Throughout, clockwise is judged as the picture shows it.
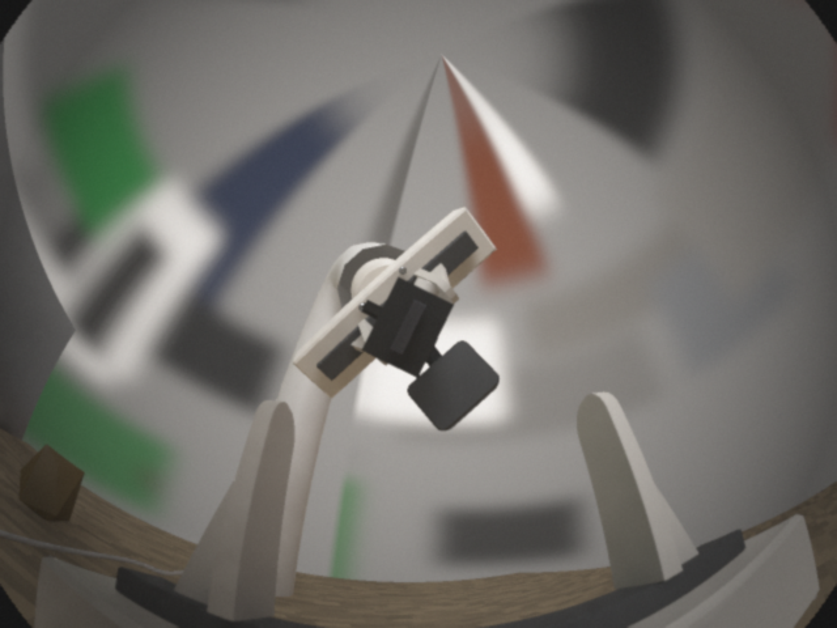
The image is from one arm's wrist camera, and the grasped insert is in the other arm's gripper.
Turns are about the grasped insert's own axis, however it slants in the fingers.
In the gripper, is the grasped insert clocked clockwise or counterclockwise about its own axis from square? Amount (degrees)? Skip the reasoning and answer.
counterclockwise, 21 deg
